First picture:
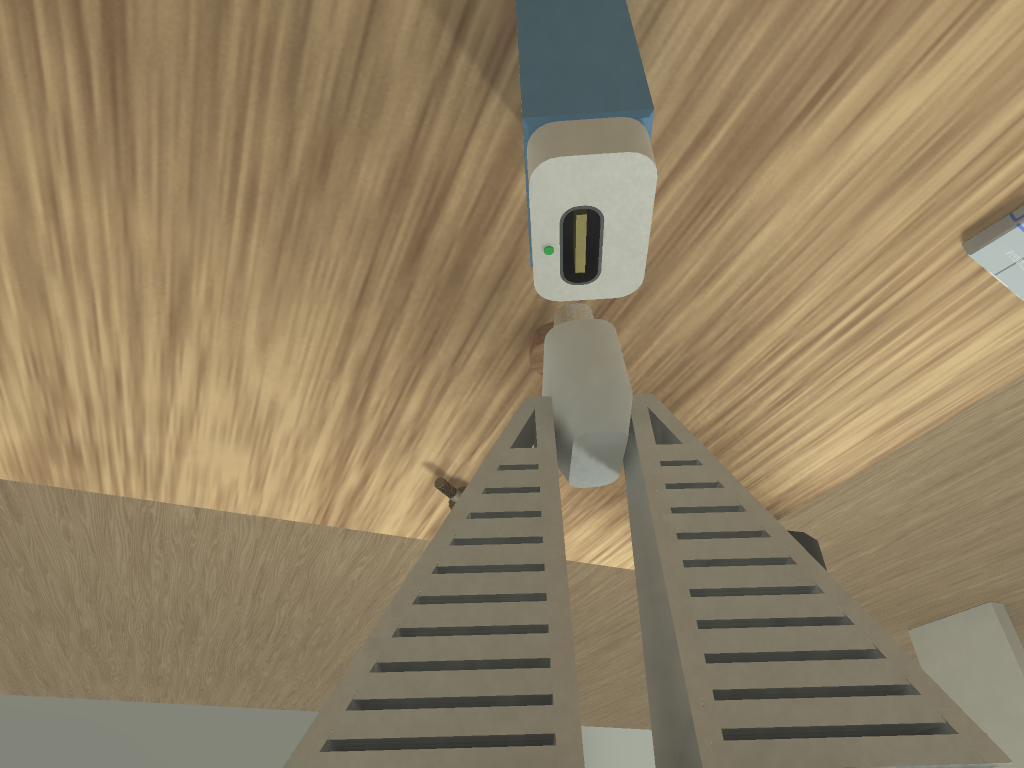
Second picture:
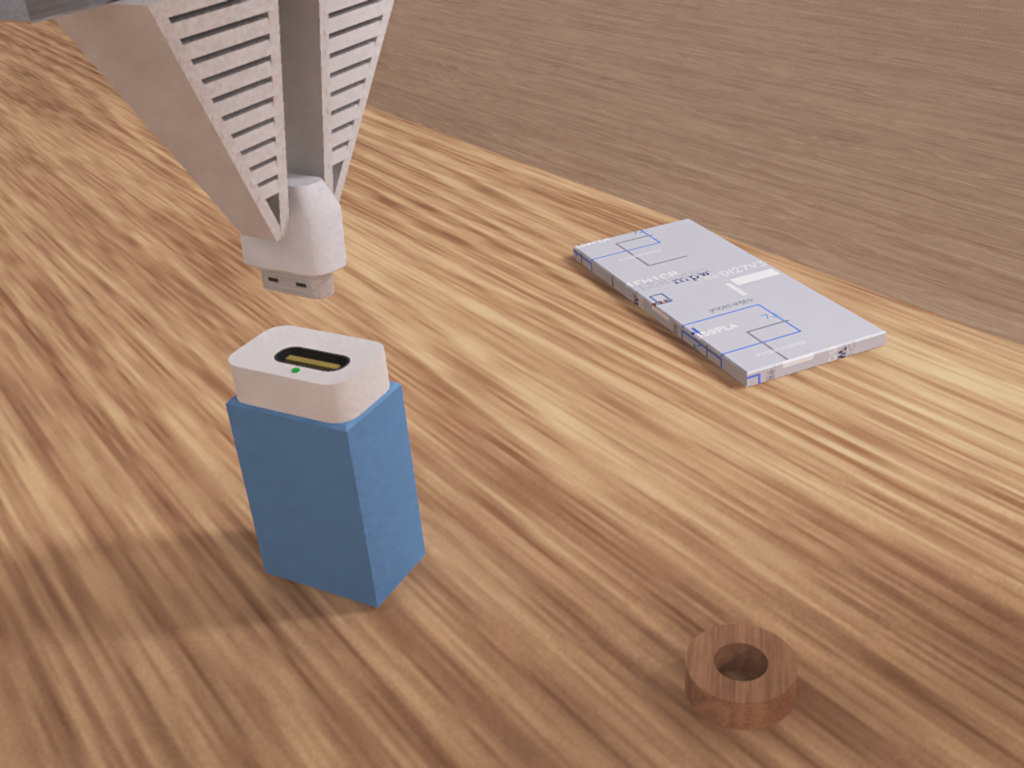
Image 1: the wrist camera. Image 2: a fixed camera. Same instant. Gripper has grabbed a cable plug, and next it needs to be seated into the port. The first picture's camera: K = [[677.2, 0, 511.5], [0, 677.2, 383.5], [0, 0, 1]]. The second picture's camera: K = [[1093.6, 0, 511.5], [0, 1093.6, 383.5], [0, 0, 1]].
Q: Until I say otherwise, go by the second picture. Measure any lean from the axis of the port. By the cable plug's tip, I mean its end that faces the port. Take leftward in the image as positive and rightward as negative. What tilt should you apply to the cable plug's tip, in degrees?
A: -3°
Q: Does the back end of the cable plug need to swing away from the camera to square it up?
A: No
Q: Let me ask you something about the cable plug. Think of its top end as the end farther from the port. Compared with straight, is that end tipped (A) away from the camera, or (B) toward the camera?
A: A
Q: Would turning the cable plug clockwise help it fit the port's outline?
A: No.
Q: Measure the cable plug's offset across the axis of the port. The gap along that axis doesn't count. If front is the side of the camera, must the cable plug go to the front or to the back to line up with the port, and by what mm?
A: To the back, 5 mm.
